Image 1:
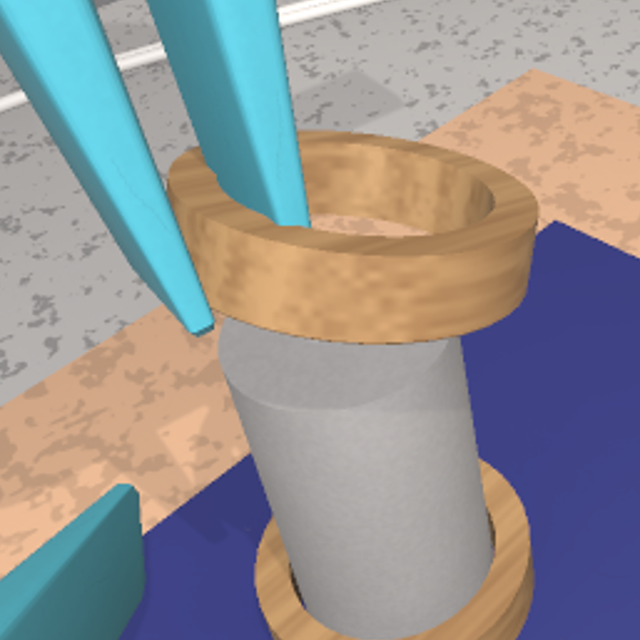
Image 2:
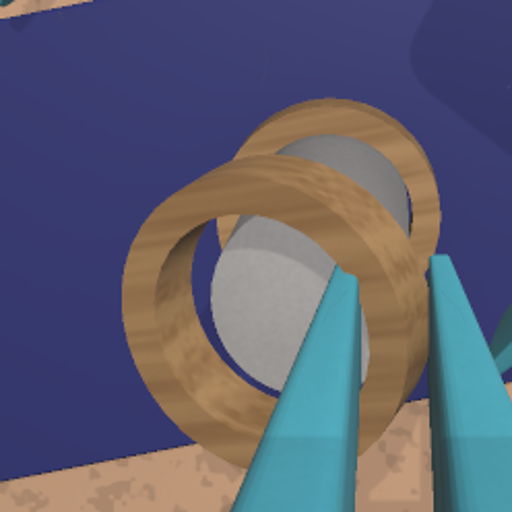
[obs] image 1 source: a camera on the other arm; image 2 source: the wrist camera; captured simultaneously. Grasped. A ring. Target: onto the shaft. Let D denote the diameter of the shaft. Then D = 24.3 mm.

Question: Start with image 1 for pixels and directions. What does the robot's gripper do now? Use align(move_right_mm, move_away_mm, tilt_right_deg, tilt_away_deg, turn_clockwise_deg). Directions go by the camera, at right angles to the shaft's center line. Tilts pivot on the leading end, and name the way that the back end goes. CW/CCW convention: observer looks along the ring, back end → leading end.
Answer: align(-2.7, 2.1, -17, -14, 0)
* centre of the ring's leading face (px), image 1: (351, 263)
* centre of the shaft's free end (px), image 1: (337, 323)
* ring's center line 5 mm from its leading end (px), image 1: (355, 214)
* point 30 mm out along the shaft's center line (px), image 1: (272, 65)
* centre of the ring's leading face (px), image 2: (290, 298)
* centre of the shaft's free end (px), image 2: (311, 298)
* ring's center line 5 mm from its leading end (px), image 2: (270, 317)
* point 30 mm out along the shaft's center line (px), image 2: (290, 400)
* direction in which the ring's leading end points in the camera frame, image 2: [0.35, -0.17, 0.92]
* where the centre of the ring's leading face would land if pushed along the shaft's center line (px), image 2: (296, 274)
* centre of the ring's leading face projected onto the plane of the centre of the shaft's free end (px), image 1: (366, 330)
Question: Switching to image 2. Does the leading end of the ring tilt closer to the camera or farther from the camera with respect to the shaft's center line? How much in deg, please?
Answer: 11 deg closer
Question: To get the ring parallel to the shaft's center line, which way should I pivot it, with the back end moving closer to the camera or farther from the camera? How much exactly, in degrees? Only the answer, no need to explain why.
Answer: 11 deg closer
